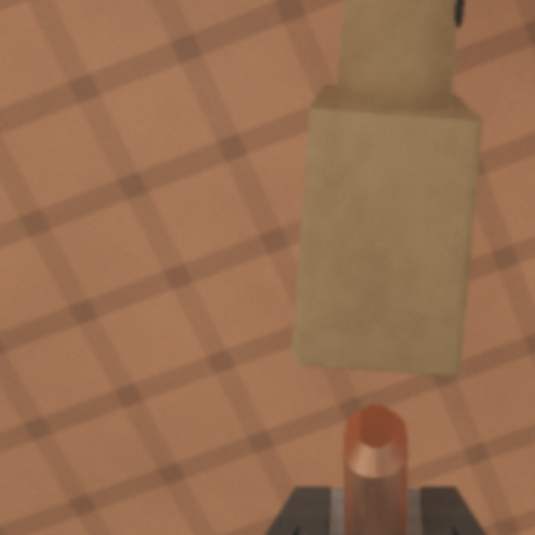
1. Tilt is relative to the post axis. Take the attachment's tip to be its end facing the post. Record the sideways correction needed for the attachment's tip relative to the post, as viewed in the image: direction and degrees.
Right, 4°
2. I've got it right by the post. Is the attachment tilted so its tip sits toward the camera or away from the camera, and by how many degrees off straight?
Tip toward the camera, 3°
